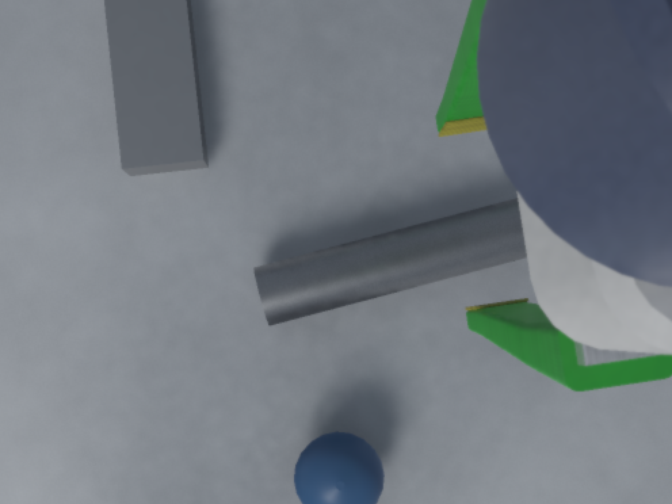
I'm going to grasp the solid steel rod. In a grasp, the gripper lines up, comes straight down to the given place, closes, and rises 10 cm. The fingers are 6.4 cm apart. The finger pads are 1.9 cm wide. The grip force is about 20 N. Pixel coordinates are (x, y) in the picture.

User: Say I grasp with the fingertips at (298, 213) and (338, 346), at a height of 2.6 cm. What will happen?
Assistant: It slips out of the fingers as they lift.
